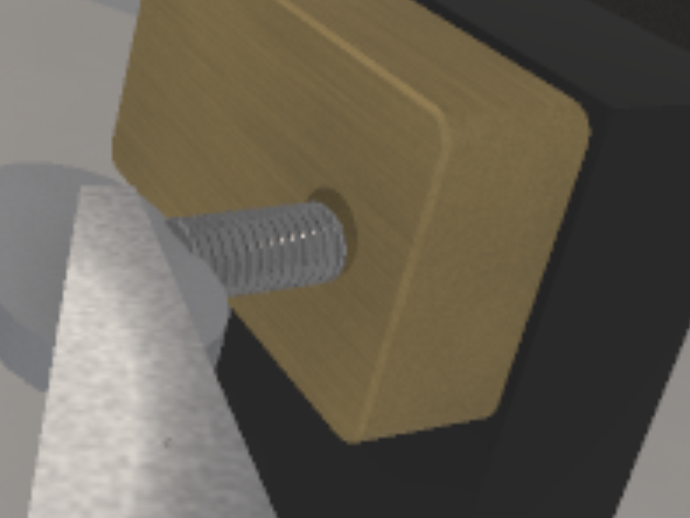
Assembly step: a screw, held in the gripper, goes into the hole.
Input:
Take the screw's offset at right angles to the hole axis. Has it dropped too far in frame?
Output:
Yes

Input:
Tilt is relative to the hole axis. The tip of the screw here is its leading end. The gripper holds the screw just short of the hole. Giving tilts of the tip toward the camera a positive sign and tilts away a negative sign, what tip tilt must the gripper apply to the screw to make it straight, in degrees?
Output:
+2°

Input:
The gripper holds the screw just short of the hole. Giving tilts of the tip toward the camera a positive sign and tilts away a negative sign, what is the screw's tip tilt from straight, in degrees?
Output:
-2°

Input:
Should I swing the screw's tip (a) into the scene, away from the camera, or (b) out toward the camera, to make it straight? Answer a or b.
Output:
b
